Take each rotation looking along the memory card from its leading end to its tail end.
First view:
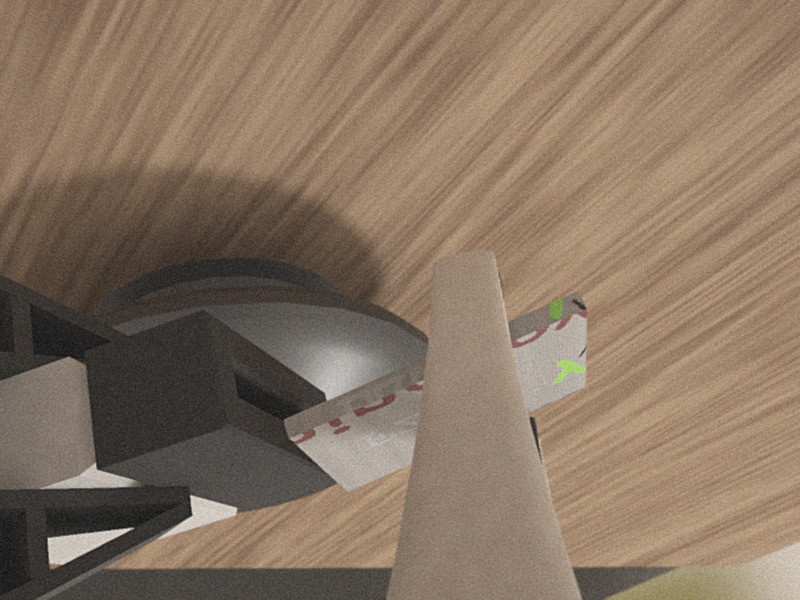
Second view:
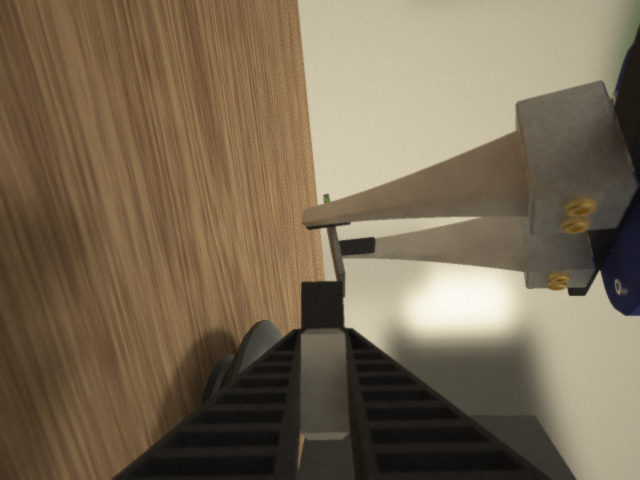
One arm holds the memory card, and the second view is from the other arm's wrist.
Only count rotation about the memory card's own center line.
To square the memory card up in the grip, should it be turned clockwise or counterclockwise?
Counterclockwise

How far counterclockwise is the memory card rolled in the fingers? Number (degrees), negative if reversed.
-23

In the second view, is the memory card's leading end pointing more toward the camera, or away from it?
Toward
